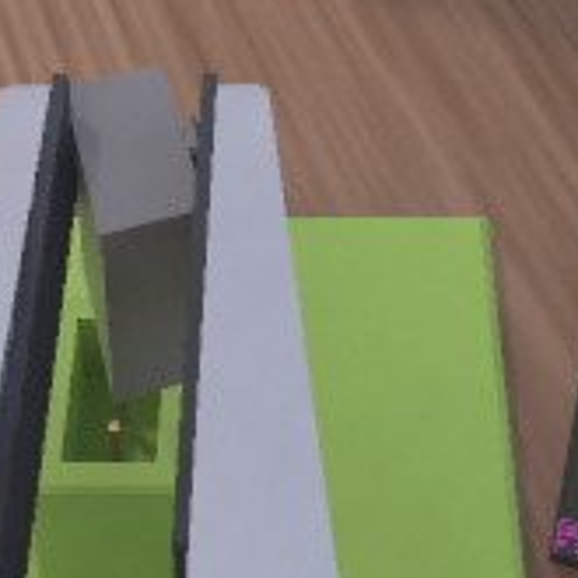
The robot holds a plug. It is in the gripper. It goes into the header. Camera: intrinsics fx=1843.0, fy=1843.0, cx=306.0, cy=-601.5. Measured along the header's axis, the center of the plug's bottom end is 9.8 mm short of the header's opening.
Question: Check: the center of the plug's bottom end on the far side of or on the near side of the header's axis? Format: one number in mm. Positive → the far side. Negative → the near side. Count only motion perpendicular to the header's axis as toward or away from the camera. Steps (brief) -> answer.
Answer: Lower end at [142, 323], header at [115, 387]
Gap along the axis ≈ 9.8 mm
Pushed straight in, it lands at [148, 409]
Its miss has a component of 25.7 px to the near side
Scale that way ≈ 12.22 px/mm
Offset = 25.7 / 12.22 = 2.1 mm
Final answer: -2.1
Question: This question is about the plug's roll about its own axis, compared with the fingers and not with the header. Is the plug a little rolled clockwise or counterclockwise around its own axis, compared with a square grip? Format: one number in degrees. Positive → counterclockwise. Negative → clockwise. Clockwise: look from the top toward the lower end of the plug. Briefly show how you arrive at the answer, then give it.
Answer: Across its lower end, its midline runs from [97, 335] to [187, 311]
Square in the fingers, that would run from [97, 323] to [188, 323]
So it's rolled about 17° counterclockwise
Final answer: 17
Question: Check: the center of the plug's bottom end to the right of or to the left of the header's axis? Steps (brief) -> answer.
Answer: Lower end at [142, 323], header at [115, 387]
Gap along the axis ≈ 9.8 mm
Pushed straight in, it lands at [148, 409]
Its miss has a component of 31.1 px right
Scale that way ≈ 13.29 px/mm
Offset = 31.1 / 13.29 = 2.3 mm
Final answer: Right
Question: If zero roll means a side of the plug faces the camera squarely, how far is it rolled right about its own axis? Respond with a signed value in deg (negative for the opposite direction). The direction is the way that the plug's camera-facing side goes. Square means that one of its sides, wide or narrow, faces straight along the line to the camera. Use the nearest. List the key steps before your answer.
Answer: Across its lower end, its midline runs from [97, 335] to [187, 311]
Square to the camera, that would run from [96, 328] to [188, 317]
So it's rolled about 9° right
Final answer: 9
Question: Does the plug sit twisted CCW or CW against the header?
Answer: It sits twisted 17° CCW.
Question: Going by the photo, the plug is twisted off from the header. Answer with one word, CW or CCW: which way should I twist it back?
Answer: CW
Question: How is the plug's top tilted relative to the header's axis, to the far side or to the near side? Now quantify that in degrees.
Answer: 0 degrees
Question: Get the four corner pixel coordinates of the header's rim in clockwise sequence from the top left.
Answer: [77, 318], [166, 318], [156, 462], [60, 462]
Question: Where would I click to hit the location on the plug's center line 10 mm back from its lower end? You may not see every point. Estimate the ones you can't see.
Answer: [137, 229]
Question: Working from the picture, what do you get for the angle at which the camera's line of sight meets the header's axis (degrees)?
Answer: 35
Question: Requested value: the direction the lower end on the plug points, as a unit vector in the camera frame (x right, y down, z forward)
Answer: [0.00, 0.89, 0.45]
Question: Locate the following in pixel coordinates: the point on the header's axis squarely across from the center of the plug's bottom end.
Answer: [109, 302]
